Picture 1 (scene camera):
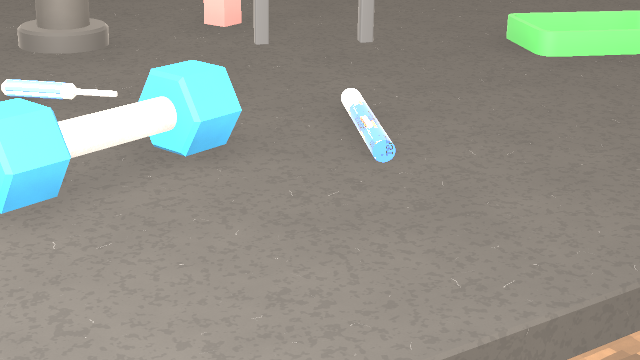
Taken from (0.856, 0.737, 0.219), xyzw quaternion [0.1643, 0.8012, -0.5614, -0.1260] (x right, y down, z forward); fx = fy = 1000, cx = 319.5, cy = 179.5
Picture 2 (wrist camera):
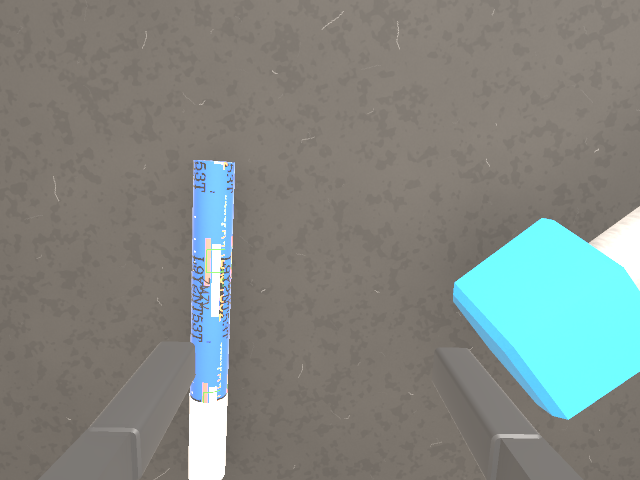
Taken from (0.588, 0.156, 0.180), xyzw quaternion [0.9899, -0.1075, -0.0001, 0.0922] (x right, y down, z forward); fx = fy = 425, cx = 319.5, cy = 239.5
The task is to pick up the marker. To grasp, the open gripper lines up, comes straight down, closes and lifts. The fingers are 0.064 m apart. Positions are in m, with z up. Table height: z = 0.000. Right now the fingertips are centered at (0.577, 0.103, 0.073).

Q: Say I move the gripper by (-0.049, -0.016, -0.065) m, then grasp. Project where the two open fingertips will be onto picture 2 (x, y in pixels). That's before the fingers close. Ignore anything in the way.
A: (135, 347) and (285, 350)

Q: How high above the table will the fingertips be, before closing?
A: 0.008 m

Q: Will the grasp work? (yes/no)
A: yes
